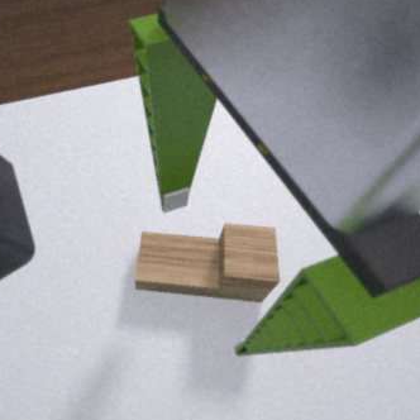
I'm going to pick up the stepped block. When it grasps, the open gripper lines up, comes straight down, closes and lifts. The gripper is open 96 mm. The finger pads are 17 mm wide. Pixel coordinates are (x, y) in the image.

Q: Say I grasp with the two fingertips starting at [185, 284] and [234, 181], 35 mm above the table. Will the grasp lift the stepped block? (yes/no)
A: no
